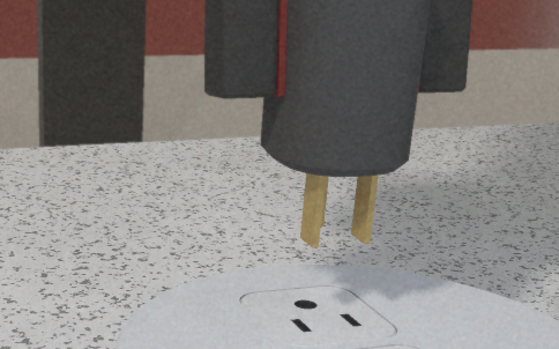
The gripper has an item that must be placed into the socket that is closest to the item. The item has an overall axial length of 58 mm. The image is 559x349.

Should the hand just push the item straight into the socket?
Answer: Yes. It's lined up and straight, so push it straight in.

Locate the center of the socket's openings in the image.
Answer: [316, 314]

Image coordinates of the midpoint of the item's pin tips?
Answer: [324, 234]

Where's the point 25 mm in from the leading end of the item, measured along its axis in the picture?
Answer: [336, 125]

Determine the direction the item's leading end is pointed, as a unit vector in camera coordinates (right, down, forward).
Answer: [-0.04, 0.91, 0.41]

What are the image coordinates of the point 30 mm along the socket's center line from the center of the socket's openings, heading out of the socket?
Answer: [329, 190]

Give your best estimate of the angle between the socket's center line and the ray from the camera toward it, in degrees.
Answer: 67°

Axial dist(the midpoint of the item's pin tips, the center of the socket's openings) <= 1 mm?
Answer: no

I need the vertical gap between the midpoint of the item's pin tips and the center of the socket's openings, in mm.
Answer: 20 mm

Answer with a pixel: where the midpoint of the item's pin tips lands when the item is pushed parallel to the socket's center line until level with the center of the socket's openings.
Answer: [316, 313]

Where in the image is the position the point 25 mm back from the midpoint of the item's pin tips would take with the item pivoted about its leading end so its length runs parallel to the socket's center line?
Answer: [336, 125]
